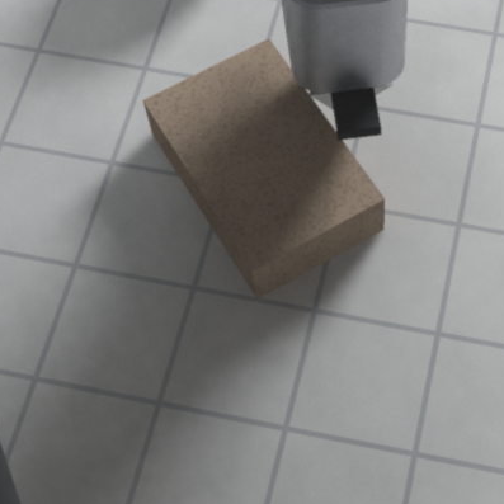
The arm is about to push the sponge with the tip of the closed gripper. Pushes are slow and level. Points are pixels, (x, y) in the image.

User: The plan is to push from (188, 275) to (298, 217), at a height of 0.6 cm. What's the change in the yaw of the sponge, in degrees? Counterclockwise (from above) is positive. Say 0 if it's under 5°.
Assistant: 35
